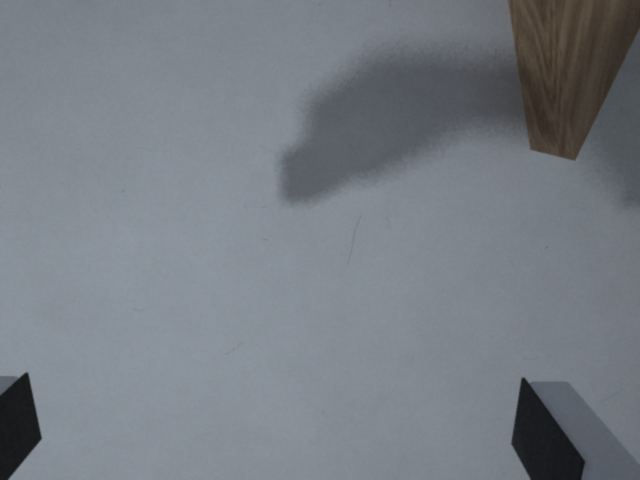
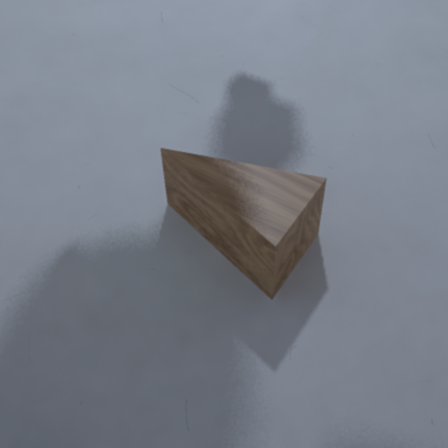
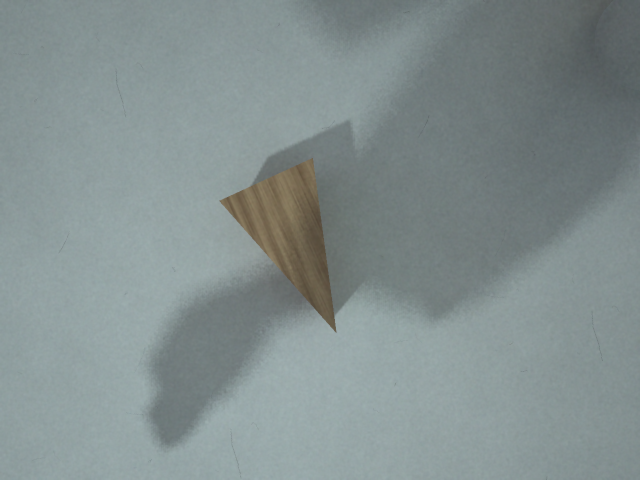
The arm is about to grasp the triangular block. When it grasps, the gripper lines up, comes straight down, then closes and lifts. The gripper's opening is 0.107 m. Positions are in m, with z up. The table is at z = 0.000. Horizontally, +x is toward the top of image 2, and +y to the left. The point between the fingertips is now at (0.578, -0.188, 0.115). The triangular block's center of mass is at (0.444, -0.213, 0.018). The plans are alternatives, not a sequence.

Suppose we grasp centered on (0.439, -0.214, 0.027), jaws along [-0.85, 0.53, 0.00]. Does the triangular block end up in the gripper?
Yes

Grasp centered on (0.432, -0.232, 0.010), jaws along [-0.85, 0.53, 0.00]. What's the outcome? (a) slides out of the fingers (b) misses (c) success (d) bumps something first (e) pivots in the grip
c

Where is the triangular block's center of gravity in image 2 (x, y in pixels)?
(251, 217)

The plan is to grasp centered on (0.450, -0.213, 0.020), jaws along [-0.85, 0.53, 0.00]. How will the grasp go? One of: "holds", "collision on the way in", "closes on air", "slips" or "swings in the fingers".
holds

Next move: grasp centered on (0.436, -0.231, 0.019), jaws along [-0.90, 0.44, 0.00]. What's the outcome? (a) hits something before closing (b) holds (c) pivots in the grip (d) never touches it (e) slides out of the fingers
b

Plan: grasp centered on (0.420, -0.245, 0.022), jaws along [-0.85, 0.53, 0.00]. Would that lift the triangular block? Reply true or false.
false

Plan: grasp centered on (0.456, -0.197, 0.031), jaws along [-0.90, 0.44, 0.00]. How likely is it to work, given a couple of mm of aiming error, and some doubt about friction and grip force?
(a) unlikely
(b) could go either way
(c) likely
c

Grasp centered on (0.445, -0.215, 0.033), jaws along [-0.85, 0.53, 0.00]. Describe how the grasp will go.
It's held firmly, and lifts cleanly.

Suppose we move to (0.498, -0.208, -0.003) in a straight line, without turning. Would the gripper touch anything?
Yes
